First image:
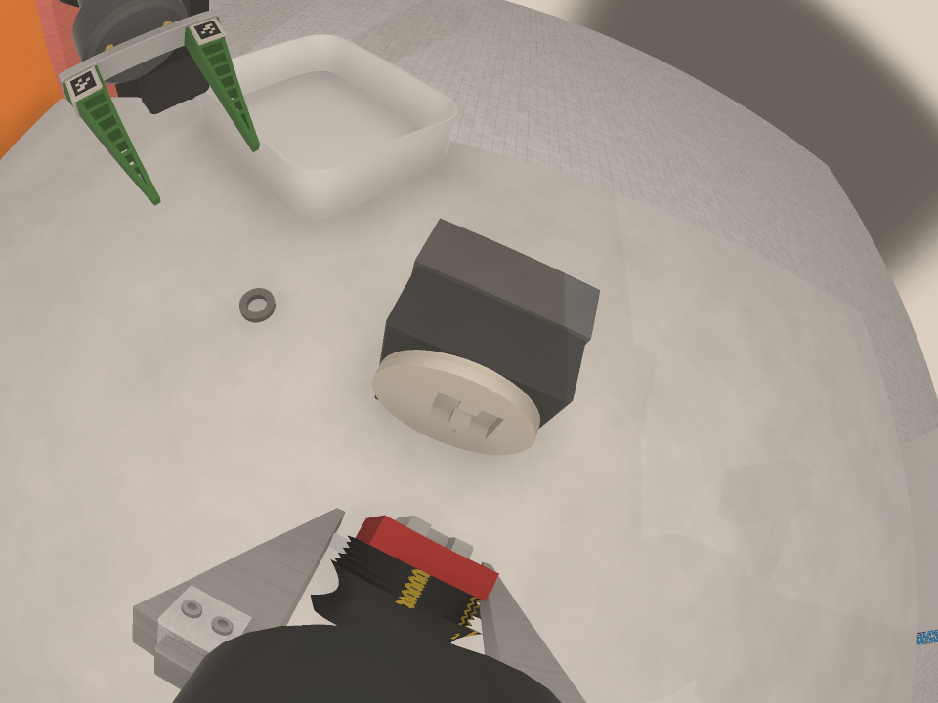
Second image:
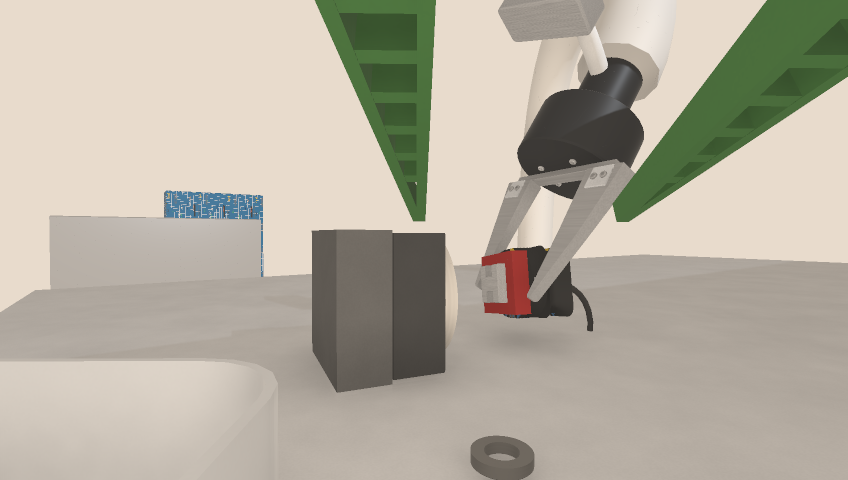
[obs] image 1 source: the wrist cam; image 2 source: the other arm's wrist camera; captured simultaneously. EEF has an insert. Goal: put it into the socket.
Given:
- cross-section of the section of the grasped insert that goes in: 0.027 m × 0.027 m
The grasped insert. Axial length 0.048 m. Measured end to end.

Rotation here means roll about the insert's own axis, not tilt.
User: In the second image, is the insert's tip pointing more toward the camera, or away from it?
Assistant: Toward
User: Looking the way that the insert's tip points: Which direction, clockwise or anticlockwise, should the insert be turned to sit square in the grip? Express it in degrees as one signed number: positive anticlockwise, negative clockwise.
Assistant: +9
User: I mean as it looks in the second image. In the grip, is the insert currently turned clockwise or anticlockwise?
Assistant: Anticlockwise
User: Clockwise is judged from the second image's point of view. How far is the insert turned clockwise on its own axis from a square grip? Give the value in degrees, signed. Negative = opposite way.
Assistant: -9
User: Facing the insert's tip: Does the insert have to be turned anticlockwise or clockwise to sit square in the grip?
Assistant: Clockwise
